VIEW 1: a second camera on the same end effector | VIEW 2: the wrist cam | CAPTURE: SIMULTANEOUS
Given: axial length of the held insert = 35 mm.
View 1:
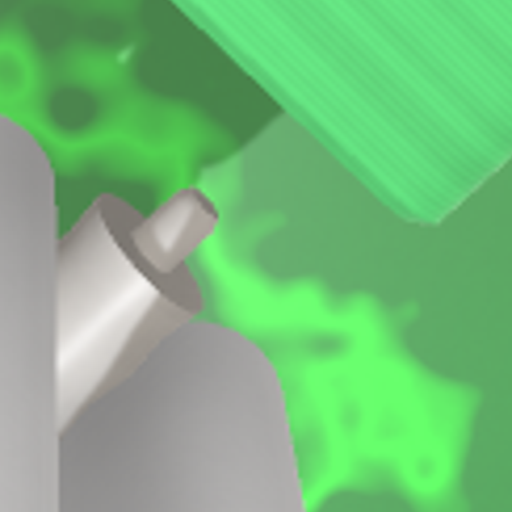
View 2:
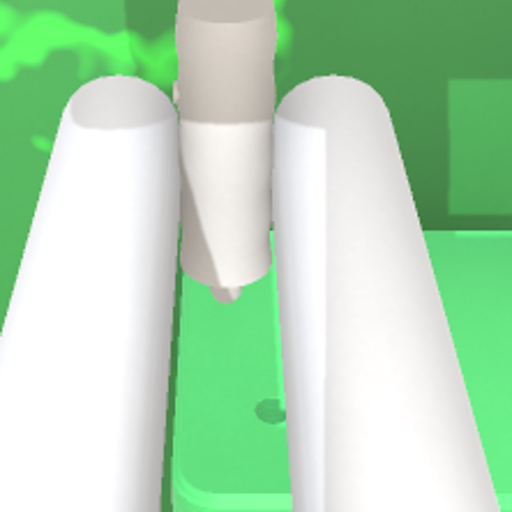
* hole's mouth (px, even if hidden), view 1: (287, 57)
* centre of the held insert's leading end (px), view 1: (205, 202)
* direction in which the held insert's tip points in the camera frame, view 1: [0.71, -0.69, -0.15]
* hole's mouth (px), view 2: (272, 410)
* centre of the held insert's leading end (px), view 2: (226, 295)
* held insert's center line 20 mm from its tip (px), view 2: (226, 137)
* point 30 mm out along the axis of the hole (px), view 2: (278, 179)
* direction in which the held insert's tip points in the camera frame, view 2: [0.00, 0.90, 0.43]
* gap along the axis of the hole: 11.8 mm
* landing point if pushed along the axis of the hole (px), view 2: (226, 378)
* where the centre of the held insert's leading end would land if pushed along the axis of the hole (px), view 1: (334, 82)
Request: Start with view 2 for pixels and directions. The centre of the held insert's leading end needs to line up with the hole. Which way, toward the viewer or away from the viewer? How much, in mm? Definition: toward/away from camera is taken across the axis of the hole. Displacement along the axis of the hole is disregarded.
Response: 4.8 mm toward
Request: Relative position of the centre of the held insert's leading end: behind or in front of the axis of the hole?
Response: behind
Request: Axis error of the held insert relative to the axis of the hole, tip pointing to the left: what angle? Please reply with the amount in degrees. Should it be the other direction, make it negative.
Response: 0.0
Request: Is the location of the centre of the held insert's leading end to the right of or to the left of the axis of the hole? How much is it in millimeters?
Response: 5.3 mm left
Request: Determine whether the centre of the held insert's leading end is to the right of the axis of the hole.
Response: no
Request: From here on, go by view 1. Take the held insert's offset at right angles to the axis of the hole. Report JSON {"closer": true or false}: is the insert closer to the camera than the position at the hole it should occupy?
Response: {"closer": false}
